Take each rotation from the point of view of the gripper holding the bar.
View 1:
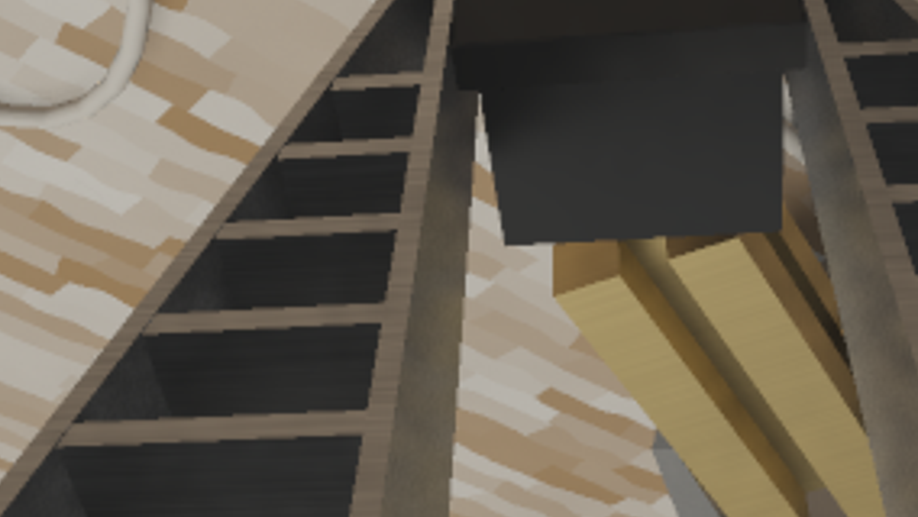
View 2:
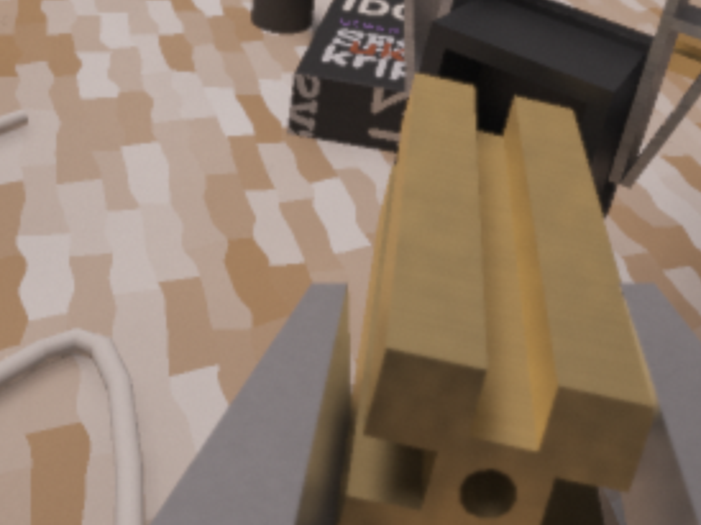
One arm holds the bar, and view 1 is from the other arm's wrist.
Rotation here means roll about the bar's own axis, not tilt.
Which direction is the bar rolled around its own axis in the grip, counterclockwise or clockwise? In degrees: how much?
Clockwise, 14°
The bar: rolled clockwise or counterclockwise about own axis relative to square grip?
Clockwise
